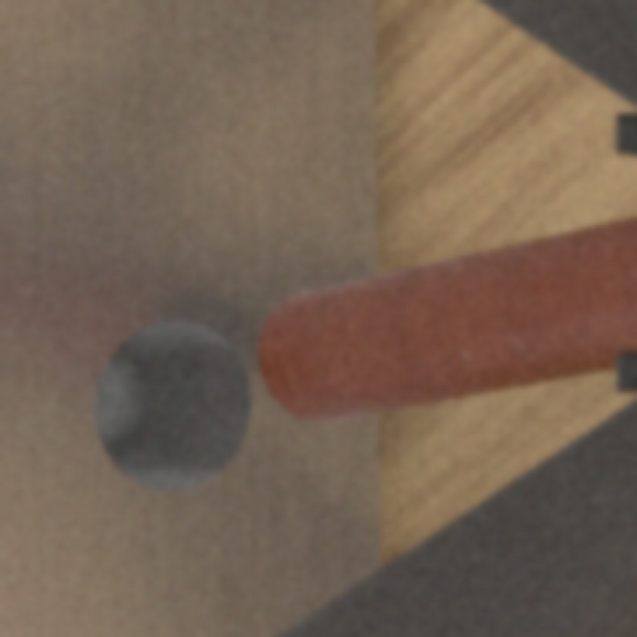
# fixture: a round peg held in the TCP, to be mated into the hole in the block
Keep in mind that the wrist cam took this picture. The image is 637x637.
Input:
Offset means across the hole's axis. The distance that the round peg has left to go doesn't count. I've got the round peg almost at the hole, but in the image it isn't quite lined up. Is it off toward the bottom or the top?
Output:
top
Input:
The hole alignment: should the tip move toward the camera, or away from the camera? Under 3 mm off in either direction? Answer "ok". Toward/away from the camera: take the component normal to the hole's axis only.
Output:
toward
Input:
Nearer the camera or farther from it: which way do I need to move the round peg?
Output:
Nearer the camera.
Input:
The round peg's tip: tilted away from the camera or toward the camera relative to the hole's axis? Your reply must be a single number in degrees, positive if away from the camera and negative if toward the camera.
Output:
0.9
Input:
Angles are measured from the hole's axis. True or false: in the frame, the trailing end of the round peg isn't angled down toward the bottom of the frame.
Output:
True
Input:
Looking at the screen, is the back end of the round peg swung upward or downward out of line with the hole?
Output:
upward
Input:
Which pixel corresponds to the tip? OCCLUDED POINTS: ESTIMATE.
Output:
(312, 358)
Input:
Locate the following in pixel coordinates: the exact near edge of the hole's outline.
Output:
(95, 402)
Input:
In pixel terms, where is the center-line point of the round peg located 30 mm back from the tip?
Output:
(575, 303)
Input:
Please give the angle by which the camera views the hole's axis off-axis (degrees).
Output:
33.1°
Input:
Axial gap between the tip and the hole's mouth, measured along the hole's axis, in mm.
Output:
7.0 mm
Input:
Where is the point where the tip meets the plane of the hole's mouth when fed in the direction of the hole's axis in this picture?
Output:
(256, 356)
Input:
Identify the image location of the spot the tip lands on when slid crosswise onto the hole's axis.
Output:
(231, 409)
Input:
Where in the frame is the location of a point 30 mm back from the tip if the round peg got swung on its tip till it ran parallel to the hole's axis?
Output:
(580, 371)
